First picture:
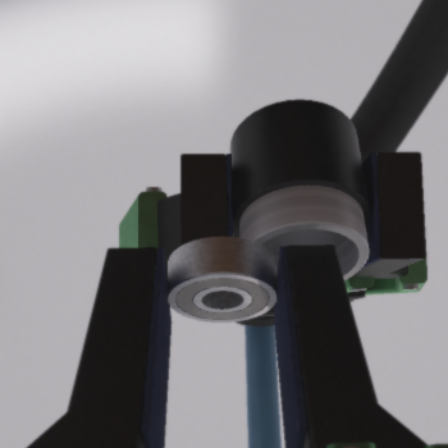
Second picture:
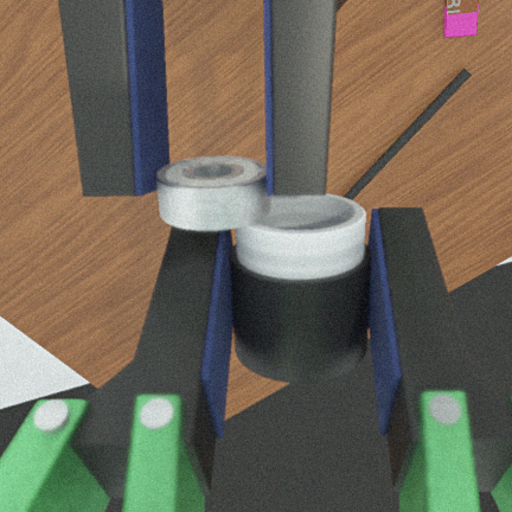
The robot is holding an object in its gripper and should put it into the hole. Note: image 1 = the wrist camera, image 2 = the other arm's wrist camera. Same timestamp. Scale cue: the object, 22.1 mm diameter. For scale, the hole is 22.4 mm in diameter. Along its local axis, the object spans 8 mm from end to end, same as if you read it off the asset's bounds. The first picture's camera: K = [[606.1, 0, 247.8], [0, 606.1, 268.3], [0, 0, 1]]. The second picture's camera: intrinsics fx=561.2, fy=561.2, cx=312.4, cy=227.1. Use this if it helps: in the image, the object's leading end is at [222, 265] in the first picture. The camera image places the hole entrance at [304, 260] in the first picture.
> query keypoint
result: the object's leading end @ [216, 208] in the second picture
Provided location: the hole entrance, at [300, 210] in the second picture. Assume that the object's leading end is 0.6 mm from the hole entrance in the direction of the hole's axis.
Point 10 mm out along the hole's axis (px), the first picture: [308, 303]
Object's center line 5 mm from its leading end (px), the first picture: [222, 286]
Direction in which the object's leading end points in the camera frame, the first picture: [-0.03, -0.87, 0.49]
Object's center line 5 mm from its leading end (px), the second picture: [214, 185]
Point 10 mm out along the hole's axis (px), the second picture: [300, 162]
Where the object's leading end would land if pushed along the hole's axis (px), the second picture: [216, 211]
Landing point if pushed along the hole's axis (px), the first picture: [222, 262]
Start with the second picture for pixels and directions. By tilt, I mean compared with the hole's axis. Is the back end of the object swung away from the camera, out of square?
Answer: No
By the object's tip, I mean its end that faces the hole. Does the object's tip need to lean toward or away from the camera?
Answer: It needs to lean toward the camera.
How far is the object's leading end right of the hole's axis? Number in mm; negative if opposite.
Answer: -17.0
